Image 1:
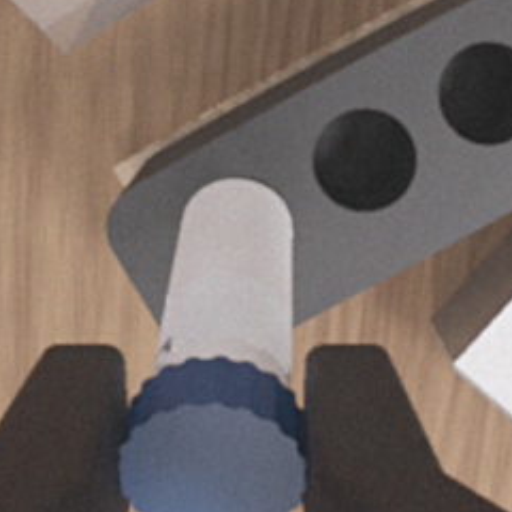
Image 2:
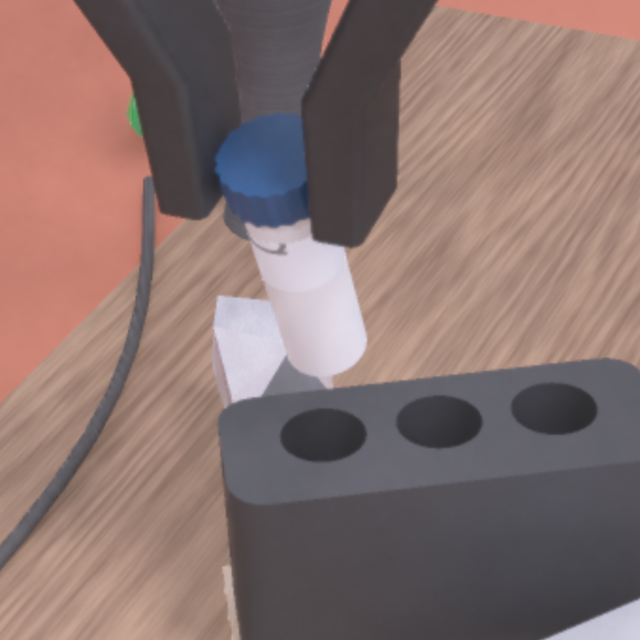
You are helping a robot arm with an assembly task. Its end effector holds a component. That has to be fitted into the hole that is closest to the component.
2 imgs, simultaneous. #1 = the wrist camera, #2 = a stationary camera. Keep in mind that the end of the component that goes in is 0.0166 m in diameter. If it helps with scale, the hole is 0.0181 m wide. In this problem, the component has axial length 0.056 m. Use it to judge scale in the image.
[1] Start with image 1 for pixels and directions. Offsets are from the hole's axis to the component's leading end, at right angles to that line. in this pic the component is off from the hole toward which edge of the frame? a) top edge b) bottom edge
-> a

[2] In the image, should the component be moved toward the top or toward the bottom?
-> Bottom

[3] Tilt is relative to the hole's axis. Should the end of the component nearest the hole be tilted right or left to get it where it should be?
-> left

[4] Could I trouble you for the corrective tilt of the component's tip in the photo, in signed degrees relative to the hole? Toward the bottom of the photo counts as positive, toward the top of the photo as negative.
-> +17°

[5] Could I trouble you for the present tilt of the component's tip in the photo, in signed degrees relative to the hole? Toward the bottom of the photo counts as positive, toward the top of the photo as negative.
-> -17°

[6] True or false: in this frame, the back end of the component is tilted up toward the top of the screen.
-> False
